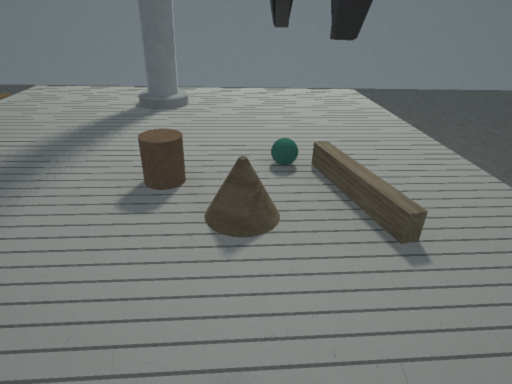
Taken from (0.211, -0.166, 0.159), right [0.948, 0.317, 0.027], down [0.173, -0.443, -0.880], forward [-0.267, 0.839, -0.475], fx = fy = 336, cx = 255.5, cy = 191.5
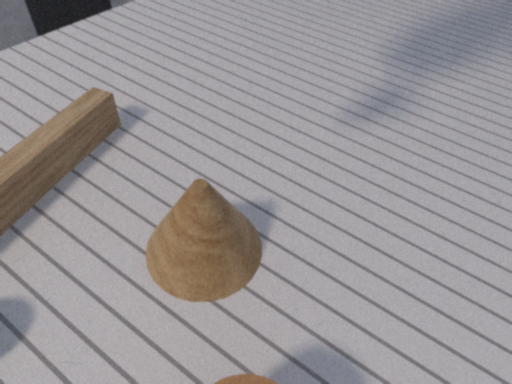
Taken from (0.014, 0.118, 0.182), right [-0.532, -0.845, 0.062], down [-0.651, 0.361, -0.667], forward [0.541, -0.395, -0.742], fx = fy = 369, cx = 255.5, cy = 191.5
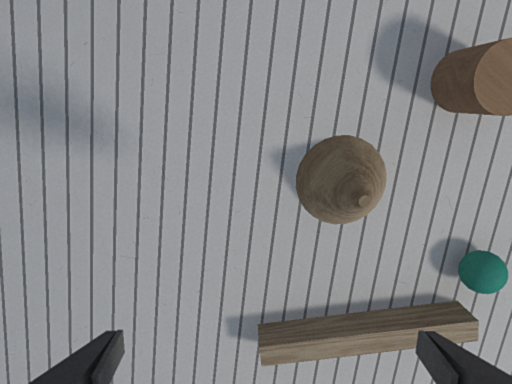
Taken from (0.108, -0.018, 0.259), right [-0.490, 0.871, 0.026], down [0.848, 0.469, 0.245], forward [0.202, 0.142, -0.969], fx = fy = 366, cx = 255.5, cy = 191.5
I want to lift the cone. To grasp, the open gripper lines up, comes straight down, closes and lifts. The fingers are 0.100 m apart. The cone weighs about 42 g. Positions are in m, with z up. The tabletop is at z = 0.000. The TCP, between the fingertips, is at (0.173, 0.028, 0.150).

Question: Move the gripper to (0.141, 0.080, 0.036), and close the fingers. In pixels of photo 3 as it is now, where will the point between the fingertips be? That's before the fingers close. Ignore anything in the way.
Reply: (354, 222)

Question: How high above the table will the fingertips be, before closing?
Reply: 0.036 m

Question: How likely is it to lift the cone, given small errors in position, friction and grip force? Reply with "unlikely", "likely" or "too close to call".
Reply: unlikely

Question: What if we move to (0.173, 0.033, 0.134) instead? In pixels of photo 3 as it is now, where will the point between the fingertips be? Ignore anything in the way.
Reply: (280, 318)

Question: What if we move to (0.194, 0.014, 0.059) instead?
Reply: (223, 258)

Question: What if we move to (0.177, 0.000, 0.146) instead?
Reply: (193, 306)
